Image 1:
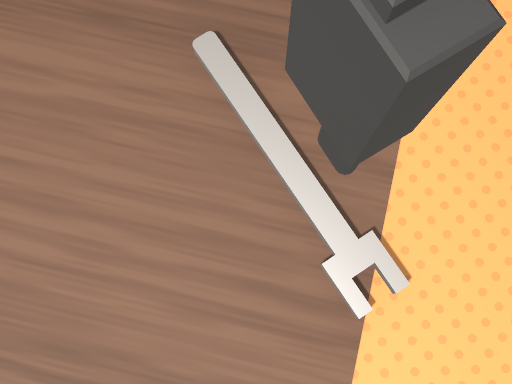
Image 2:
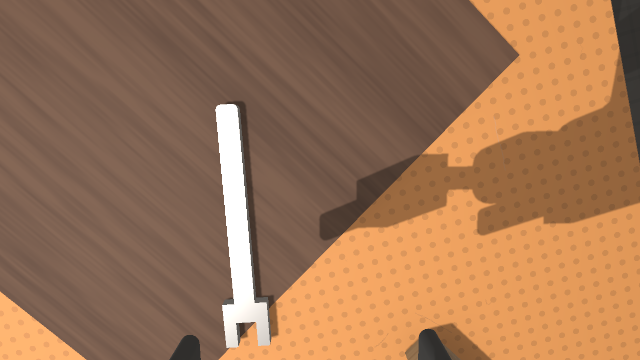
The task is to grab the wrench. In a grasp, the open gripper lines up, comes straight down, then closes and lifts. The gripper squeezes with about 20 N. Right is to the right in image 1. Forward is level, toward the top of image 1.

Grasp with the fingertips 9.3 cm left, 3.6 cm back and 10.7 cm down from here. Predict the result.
A finger hits the wrench on the way in.
